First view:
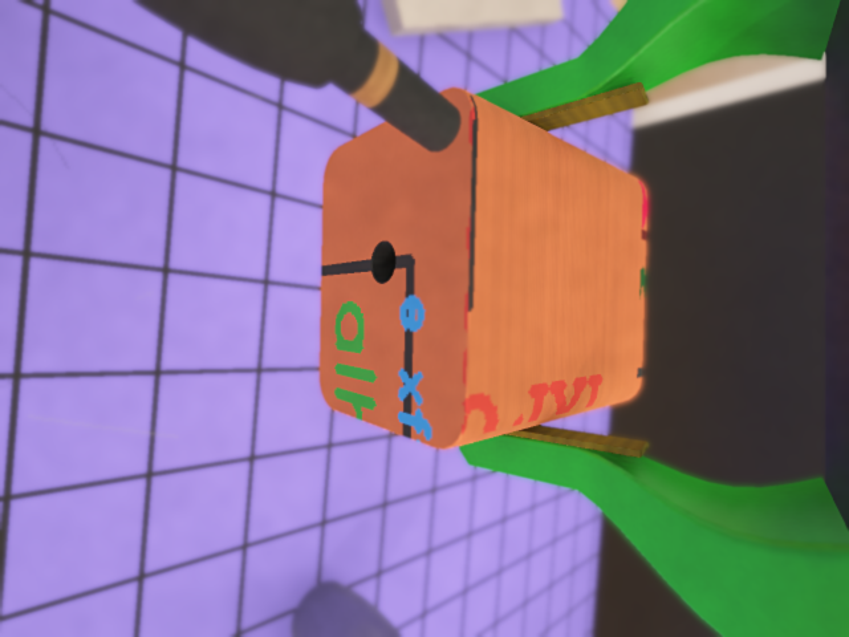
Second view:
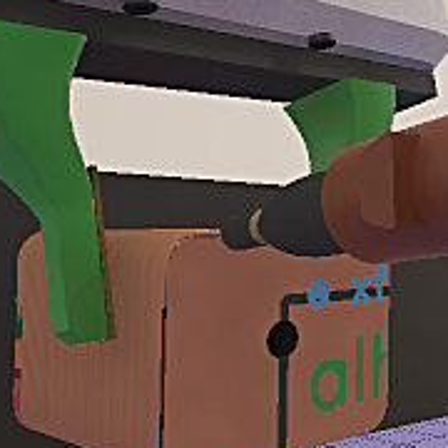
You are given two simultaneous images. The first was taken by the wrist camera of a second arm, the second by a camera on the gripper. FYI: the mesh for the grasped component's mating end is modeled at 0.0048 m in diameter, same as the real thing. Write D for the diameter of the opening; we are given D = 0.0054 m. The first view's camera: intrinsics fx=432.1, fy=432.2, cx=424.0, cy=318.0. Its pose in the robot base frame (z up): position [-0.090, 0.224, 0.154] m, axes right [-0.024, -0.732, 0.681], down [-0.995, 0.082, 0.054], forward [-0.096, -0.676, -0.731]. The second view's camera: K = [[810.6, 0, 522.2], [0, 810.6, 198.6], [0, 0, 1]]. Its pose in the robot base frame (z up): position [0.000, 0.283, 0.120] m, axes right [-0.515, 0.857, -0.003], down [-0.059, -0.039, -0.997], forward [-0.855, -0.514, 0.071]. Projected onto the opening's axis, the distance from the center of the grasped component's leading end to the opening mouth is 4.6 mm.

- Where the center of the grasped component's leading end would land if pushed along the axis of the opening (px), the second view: [217, 233]
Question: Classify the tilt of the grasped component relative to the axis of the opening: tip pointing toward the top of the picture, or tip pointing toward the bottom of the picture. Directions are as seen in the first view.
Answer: Down
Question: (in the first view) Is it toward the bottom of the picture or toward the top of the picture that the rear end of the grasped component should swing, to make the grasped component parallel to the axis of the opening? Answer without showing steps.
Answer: Down
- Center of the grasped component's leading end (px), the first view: [442, 129]
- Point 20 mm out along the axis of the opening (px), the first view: [226, 244]
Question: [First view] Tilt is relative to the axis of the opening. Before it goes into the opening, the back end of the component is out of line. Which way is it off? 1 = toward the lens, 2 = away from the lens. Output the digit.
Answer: 1
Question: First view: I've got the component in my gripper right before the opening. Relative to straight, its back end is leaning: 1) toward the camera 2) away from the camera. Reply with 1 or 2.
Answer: 1
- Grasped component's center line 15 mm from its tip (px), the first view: [315, 31]
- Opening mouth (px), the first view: [382, 262]
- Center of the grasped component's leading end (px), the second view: [236, 233]
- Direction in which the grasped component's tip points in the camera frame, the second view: [-0.70, 0.13, 0.70]
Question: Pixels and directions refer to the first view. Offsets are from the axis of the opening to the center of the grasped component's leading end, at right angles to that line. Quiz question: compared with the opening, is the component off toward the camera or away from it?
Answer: Toward it
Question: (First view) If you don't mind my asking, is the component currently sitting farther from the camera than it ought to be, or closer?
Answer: closer
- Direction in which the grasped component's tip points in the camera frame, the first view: [0.66, 0.17, 0.73]
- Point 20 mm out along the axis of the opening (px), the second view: [374, 352]
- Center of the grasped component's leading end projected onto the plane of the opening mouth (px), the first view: [474, 142]
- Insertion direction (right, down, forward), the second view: [-0.81, 0.01, 0.59]
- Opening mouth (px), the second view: [282, 339]
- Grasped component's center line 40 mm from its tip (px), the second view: [410, 195]
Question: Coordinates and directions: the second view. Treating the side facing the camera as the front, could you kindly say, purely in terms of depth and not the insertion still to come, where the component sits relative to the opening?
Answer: In front of it
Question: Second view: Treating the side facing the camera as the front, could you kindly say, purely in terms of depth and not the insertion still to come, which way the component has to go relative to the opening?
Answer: Toward the back
